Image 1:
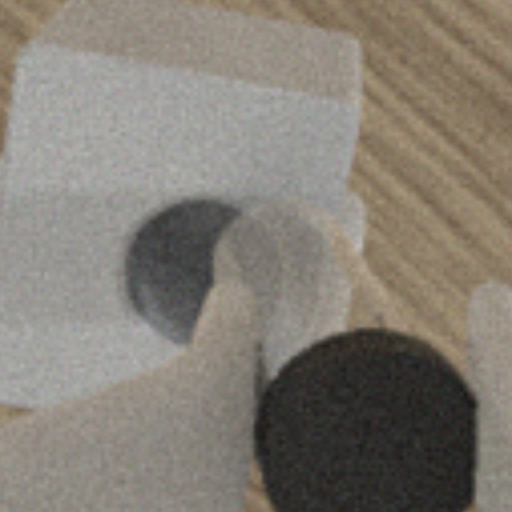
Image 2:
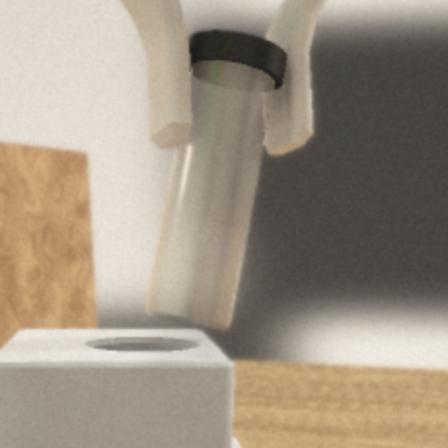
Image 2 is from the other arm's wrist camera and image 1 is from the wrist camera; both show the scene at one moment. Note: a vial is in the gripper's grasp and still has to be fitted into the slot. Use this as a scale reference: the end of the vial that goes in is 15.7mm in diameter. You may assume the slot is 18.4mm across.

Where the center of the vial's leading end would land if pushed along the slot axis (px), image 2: [186, 340]
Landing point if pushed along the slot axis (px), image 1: [283, 253]
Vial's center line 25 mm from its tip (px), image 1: [319, 340]
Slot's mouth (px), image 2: [141, 343]
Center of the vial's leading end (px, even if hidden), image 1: [282, 263]
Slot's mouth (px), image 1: [203, 279]

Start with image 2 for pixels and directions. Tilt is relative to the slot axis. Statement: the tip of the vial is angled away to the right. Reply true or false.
false
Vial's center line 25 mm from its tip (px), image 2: [211, 190]

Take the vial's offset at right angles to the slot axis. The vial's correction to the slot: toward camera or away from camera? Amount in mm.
Toward camera, 5.5 mm.

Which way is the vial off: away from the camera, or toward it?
away
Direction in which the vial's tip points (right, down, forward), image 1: [-0.21, -0.29, 0.93]
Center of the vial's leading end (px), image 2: [186, 322]

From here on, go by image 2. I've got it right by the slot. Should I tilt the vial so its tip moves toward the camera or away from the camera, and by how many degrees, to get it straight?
Tip away from the camera, 5°

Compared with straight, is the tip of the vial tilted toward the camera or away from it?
The tip is tilted 5° toward the camera.
